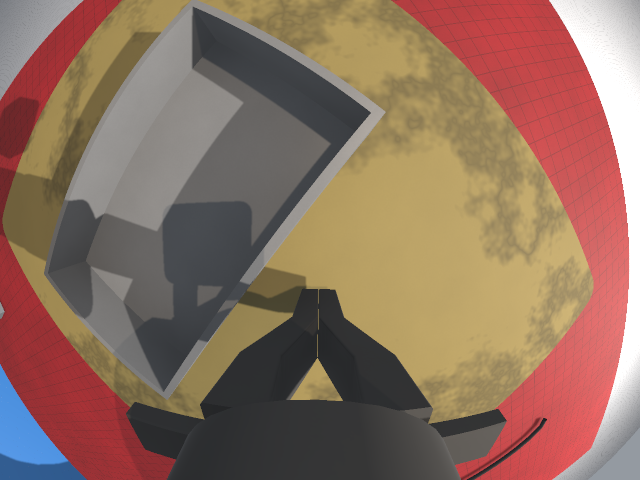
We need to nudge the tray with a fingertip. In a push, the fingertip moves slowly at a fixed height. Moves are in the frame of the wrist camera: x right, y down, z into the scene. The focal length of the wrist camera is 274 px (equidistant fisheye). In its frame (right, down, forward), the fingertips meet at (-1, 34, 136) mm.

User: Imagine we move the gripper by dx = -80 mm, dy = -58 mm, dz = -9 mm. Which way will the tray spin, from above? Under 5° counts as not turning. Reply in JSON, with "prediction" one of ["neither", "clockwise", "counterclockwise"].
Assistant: {"prediction": "neither"}

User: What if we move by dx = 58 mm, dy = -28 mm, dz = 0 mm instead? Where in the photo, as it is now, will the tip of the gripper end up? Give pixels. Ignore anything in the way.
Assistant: (429, 251)
